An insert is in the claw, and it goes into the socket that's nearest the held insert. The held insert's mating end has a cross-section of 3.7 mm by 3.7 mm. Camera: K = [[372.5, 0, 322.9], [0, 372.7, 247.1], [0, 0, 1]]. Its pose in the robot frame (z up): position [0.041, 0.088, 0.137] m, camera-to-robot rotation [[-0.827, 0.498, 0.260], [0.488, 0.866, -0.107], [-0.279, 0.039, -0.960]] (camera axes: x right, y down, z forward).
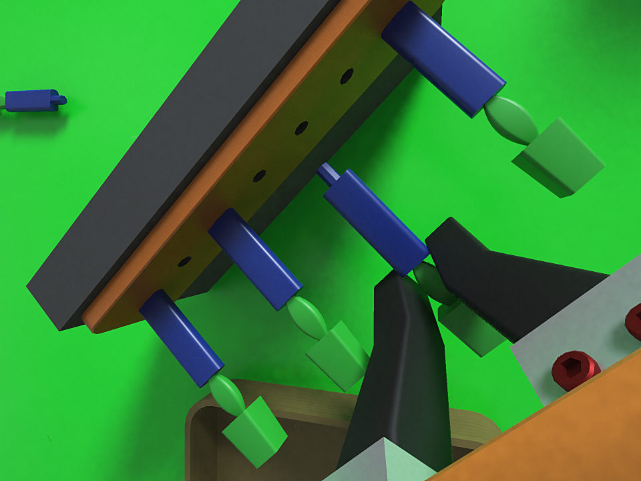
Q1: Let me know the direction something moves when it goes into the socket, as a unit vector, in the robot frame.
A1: [0.24, -0.97, 0.00]
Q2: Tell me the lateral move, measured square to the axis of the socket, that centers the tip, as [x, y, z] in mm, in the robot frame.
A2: [-3.3, -0.8, 1.7]
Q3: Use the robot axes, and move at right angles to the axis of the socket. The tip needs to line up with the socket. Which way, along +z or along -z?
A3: +z
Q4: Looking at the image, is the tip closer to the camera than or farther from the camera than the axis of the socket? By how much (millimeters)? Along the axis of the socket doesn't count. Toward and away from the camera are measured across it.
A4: farther, 2 mm
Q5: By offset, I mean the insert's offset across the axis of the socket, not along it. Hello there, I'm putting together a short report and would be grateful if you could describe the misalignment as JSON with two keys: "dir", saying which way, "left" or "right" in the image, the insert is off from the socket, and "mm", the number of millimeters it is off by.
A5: {"dir": "left", "mm": 3}
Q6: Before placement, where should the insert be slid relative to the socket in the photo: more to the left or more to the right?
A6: It should be slid more to the right.
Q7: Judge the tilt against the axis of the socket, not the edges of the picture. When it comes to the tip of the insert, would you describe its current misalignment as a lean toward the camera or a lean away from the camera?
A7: Toward
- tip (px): (321, 167)
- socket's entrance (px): (301, 128)
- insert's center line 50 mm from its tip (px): (464, 313)
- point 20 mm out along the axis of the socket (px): (356, 183)
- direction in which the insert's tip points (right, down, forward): [-0.69, -0.72, 0.06]
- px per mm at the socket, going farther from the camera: 1.7
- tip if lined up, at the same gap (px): (329, 155)
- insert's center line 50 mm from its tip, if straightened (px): (469, 317)
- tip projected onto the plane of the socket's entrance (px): (294, 140)
